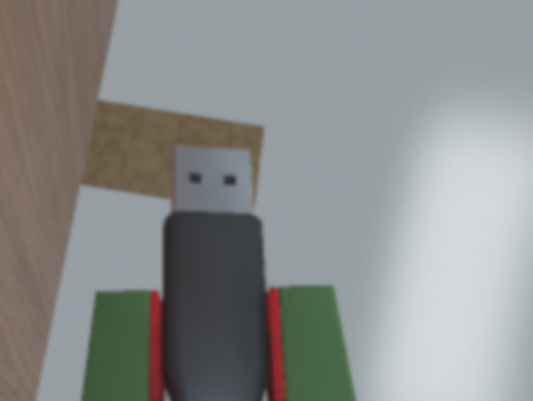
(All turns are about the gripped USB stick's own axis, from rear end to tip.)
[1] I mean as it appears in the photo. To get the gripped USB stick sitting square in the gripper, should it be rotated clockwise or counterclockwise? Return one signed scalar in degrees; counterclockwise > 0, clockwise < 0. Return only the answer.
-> 9.7

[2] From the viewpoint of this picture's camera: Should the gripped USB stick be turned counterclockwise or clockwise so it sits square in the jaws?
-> counterclockwise

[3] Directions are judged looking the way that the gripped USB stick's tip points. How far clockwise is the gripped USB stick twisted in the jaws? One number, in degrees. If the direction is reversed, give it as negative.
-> 9.7
